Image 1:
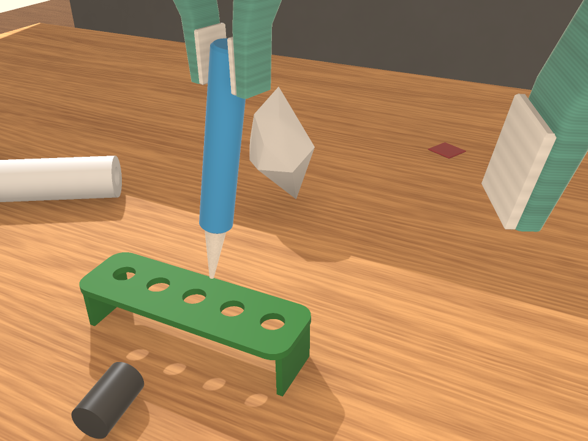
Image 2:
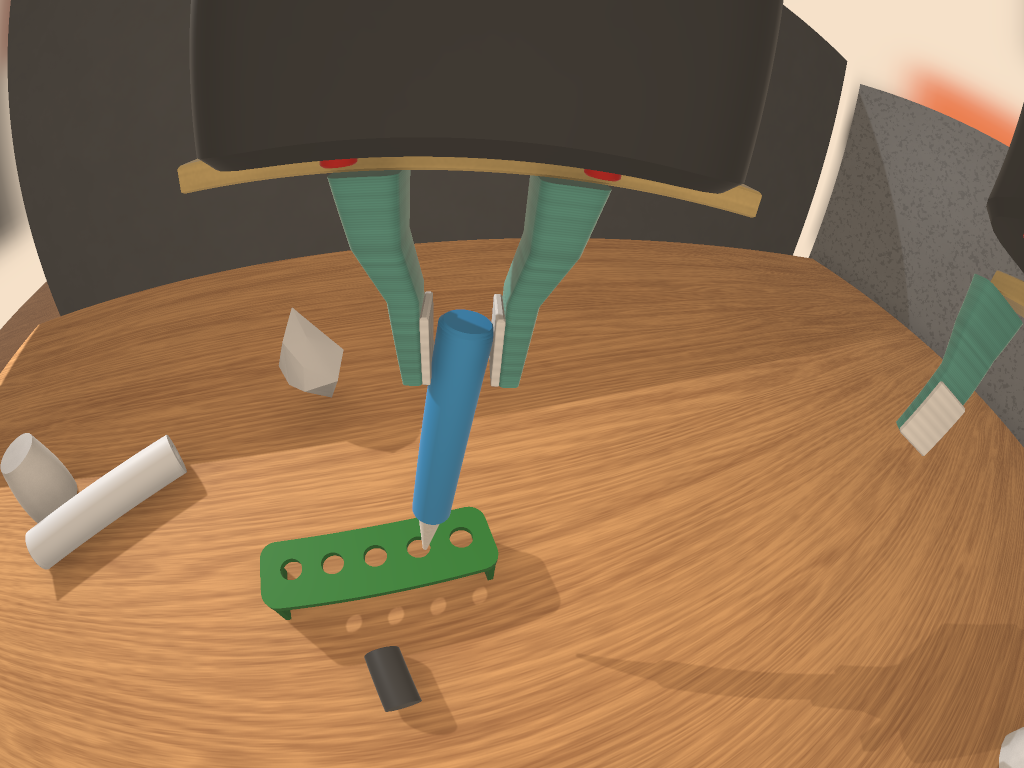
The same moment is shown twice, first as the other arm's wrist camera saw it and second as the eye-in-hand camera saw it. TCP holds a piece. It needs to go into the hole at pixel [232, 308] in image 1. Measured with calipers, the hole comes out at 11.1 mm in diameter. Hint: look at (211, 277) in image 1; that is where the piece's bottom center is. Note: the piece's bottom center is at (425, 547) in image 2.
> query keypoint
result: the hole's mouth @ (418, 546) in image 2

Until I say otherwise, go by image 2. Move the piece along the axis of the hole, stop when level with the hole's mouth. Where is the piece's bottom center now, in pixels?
(430, 575)
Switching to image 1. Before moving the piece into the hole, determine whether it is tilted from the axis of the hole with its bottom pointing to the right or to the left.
left
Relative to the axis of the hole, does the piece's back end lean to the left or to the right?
right
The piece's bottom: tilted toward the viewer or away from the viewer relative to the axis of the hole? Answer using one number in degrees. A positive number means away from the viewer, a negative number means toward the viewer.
5
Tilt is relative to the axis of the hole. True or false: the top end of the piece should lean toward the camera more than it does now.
False
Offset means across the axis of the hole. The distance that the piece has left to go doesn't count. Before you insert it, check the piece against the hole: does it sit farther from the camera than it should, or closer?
Closer
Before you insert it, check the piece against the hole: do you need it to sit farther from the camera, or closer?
Farther
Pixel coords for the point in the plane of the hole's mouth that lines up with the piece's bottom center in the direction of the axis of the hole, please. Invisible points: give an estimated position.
(217, 329)
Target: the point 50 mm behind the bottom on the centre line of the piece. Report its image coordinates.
(220, 171)
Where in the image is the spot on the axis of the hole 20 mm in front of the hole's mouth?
(229, 272)
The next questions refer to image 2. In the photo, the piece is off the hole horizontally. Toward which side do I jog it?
The left side
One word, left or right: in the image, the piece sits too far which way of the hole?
right
